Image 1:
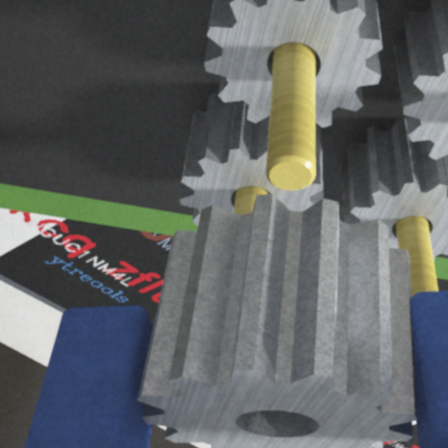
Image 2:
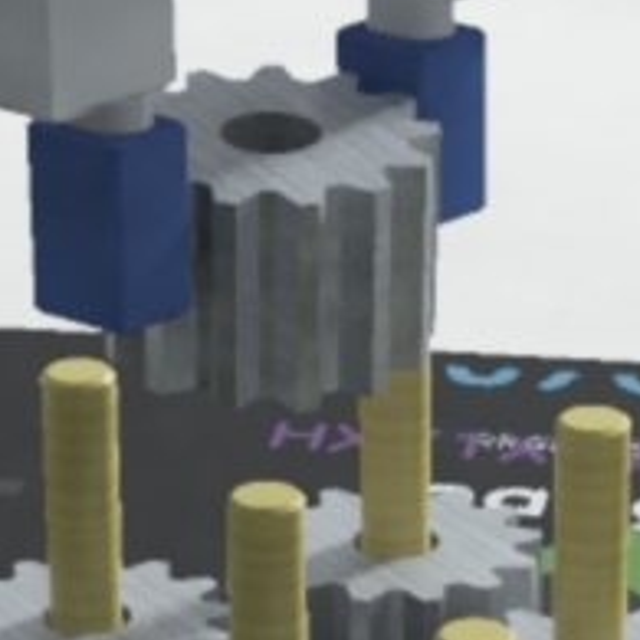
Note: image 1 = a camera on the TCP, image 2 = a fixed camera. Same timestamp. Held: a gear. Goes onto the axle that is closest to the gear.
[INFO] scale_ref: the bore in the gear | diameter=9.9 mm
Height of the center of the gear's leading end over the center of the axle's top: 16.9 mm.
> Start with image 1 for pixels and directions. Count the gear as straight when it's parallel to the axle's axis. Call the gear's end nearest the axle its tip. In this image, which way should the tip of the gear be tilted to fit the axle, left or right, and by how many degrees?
Left, 2.7 degrees
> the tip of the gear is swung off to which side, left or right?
right
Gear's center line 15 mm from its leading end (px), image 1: (281, 369)
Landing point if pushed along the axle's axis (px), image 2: (270, 494)
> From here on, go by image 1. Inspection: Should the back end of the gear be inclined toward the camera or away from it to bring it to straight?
The back end should be inclined 4.5° toward the camera.
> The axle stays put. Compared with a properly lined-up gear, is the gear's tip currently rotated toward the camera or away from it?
The tip is rotated 4.5° toward the camera.
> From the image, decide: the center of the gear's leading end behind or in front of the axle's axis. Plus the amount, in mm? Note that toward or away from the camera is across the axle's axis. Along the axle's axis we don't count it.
Behind, 0.4 mm
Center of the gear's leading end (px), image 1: (290, 266)
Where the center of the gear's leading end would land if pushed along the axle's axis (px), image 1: (292, 178)
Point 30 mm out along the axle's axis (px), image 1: (285, 350)
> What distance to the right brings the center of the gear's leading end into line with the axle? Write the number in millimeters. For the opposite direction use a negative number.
-0.3
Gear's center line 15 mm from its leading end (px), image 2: (269, 197)
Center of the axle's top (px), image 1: (290, 176)
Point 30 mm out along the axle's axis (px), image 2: (262, 210)
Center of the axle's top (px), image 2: (266, 494)
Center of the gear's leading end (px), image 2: (268, 336)
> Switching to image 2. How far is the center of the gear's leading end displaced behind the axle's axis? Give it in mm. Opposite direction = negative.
0.0
